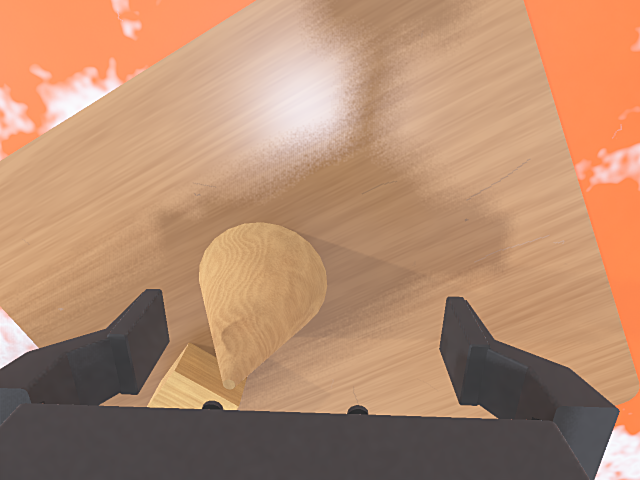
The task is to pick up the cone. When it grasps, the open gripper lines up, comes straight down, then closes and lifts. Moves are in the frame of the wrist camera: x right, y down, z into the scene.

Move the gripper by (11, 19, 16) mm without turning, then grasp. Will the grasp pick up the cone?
Yes

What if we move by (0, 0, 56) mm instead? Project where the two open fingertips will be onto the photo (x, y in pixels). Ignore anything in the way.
(206, 296) and (410, 301)

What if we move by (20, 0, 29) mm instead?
(233, 304) and (467, 310)

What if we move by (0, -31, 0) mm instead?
(166, 235) and (442, 241)

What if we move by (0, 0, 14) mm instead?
(178, 310) and (432, 316)
